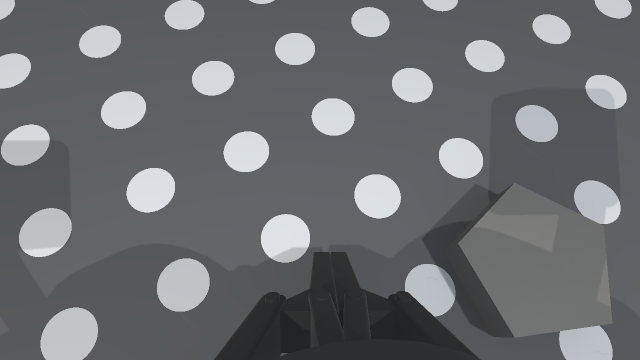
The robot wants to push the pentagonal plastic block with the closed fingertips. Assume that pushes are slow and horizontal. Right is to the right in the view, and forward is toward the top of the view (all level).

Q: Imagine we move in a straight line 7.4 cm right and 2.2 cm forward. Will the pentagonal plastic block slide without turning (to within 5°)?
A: No.

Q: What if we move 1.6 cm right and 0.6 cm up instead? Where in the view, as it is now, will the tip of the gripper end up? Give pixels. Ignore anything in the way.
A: (369, 265)
